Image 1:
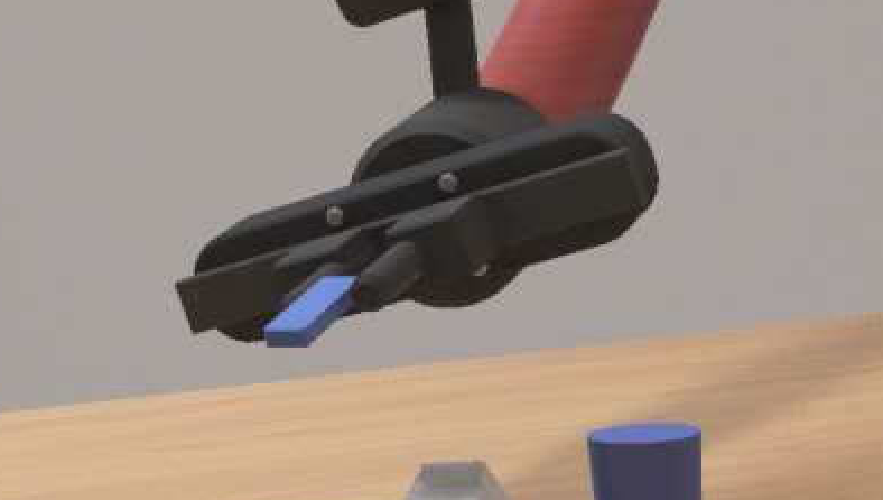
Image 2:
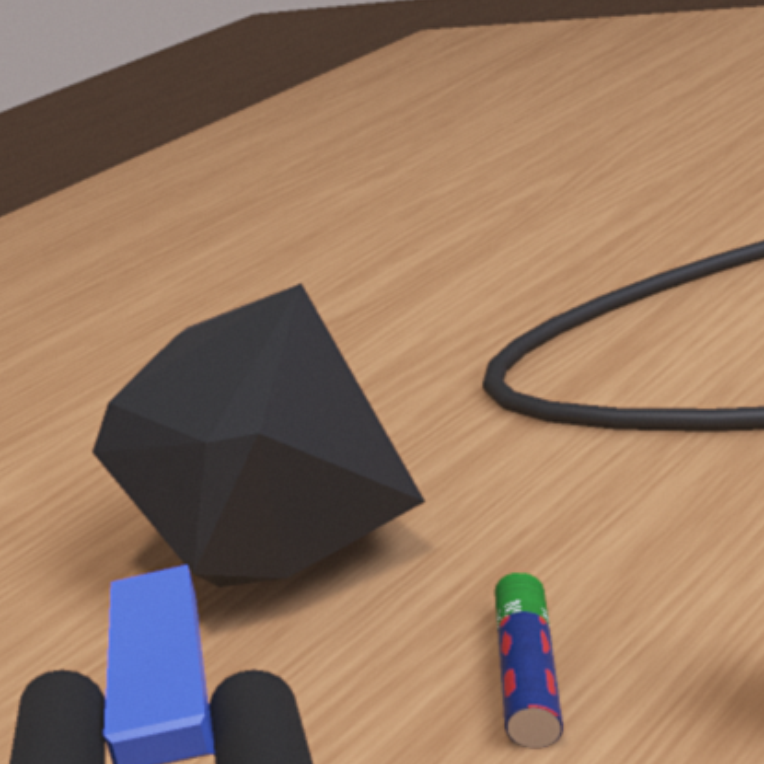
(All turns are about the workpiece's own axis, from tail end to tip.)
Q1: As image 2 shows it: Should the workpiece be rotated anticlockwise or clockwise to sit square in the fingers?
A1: clockwise
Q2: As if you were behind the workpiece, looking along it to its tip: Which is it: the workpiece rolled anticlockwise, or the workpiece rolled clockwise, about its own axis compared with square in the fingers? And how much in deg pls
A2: 14 deg anticlockwise
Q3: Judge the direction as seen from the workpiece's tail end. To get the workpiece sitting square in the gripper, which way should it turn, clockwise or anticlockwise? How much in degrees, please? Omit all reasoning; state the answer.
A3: 14 deg clockwise
